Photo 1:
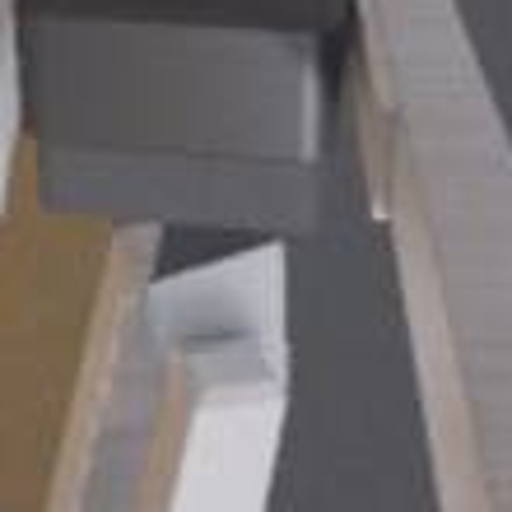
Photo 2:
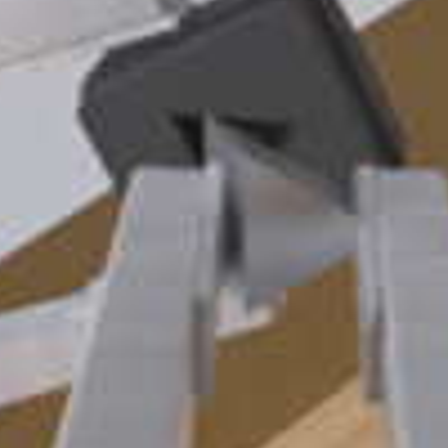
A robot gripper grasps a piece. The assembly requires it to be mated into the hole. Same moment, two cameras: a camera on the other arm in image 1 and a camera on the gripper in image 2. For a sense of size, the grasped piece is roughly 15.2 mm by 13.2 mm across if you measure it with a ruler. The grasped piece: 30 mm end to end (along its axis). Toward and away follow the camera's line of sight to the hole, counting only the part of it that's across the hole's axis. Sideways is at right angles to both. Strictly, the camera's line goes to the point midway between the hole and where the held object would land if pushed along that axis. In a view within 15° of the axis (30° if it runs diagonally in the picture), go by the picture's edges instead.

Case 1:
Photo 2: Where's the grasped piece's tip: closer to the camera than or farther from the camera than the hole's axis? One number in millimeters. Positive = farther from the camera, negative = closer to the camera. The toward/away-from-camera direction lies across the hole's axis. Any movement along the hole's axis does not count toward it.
-2.4
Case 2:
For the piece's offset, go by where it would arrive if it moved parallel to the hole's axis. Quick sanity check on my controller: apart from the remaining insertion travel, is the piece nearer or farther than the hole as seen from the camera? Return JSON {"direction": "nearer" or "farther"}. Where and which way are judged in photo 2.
{"direction": "nearer"}
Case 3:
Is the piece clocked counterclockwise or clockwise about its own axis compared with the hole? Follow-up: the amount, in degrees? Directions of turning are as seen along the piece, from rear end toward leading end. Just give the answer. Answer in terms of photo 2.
Clockwise, 27°
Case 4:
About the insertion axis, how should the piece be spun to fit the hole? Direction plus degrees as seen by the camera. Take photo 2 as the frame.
CCW 27°
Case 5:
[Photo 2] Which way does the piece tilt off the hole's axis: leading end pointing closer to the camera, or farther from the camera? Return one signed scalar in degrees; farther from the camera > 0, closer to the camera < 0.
12
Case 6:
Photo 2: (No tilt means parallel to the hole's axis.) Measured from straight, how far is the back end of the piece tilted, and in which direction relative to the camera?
12°, toward the camera
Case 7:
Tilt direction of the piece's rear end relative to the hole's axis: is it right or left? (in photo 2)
Right
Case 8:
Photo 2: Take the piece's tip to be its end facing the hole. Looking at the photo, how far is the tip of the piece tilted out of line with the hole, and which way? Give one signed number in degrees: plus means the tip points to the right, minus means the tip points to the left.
-11°
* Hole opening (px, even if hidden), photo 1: (196, 135)
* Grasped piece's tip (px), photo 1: (201, 231)
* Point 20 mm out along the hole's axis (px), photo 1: (197, 288)
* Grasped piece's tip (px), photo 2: (245, 181)
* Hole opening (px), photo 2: (234, 155)
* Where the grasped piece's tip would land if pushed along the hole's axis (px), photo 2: (258, 143)
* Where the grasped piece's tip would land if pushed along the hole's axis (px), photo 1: (201, 117)
